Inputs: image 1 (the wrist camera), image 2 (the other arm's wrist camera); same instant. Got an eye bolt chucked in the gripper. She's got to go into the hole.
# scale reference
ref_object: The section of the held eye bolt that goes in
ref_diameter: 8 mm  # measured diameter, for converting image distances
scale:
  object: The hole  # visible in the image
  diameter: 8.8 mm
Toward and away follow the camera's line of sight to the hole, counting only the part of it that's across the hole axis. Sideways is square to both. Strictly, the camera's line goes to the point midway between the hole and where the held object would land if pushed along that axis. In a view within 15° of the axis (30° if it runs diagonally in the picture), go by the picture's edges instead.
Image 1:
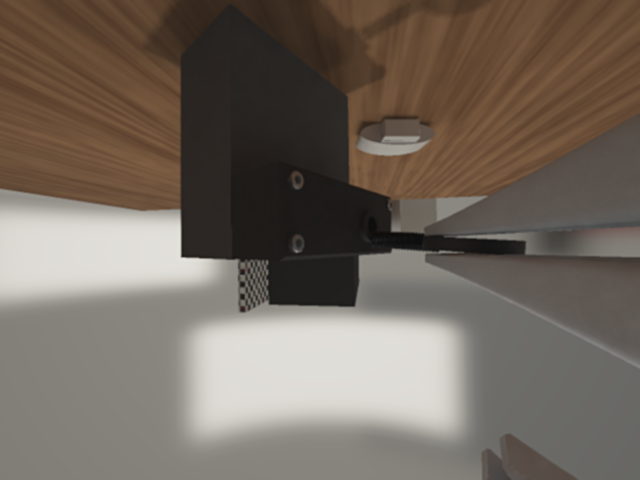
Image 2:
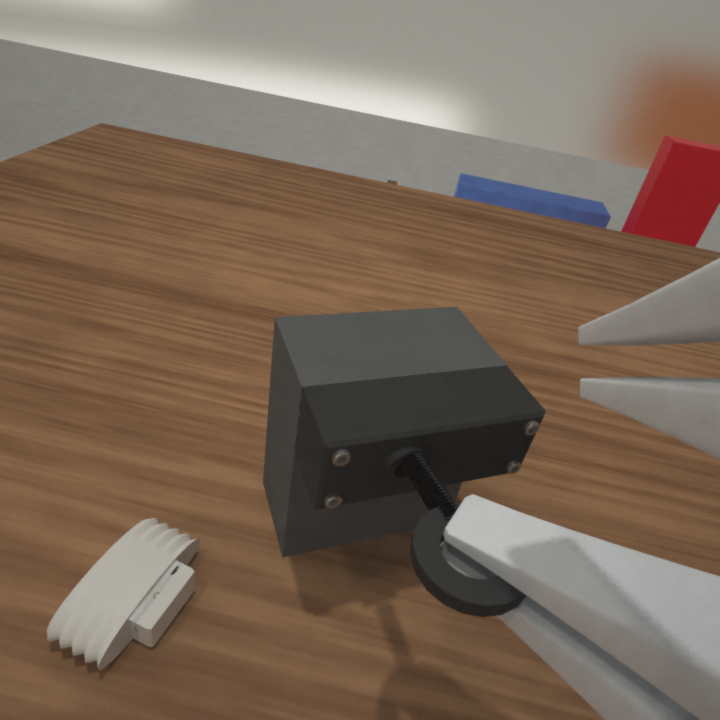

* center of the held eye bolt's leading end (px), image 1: (374, 239)
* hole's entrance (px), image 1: (372, 225)
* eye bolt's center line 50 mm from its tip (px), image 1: (508, 247)
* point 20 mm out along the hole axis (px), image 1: (416, 222)
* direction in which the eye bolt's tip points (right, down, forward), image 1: [-0.78, -0.06, 0.62]
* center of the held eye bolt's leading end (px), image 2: (412, 458)
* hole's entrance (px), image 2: (406, 469)
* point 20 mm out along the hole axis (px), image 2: (432, 518)
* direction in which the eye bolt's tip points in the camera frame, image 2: [-0.34, -0.52, 0.78]
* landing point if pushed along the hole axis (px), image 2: (411, 455)
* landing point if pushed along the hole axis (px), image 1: (372, 239)
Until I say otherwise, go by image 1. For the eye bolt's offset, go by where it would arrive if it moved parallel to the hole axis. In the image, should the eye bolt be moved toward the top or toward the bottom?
Top
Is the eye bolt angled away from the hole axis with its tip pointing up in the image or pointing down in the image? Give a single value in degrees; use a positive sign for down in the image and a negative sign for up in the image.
-4.8
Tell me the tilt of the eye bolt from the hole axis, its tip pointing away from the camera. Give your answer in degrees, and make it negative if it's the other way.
-0.1
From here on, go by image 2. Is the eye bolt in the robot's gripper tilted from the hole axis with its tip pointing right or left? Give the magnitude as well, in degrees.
left, 2.1°
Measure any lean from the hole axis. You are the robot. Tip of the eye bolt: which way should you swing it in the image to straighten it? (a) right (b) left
a
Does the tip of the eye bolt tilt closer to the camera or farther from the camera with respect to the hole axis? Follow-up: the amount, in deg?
farther, 4.4°
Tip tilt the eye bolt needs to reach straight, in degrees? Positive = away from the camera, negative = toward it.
-4.4°
